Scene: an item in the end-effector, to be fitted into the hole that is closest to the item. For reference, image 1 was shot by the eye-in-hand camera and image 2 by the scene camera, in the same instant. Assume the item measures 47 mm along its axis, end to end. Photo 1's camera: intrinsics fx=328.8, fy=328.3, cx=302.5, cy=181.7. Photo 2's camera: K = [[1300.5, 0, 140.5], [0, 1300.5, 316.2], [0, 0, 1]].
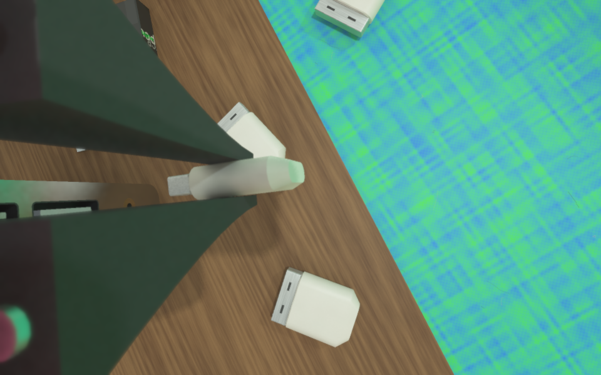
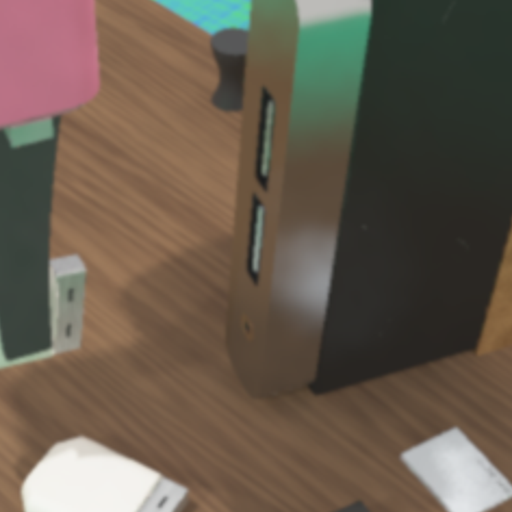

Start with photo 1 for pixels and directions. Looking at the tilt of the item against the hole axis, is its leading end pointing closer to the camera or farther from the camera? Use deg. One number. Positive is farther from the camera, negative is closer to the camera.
5.0
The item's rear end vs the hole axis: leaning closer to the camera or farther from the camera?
closer
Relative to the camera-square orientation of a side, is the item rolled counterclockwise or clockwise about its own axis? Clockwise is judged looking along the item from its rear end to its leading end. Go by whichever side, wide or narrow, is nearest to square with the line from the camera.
clockwise
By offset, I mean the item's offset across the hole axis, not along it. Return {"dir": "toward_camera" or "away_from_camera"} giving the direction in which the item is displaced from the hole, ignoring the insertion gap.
{"dir": "away_from_camera"}
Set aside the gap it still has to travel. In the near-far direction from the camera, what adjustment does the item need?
Move it nearer the camera.
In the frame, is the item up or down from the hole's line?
It's up from the line in the frame.
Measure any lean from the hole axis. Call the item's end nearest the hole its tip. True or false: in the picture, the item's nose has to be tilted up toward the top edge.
True
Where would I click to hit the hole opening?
(69, 210)
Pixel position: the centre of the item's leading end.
(192, 185)
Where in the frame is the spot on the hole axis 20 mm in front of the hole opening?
(107, 207)
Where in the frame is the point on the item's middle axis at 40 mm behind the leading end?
(279, 174)
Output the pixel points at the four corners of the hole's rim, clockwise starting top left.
(33, 203), (97, 200), (98, 216), (34, 223)
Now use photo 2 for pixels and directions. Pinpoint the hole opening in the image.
(255, 240)
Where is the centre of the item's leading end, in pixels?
(79, 302)
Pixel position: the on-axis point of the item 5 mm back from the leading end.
(63, 305)
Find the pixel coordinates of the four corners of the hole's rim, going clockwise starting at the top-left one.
(253, 192), (264, 208), (257, 286), (246, 270)
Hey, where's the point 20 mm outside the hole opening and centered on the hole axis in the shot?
(197, 255)
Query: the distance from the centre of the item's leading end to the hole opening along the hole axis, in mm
61.4 mm
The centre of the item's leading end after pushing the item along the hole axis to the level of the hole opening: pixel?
(263, 253)
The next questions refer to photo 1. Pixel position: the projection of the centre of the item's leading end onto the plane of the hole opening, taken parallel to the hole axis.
(69, 198)
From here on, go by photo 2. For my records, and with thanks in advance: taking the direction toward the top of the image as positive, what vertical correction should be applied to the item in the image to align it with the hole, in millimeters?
+4.7 mm
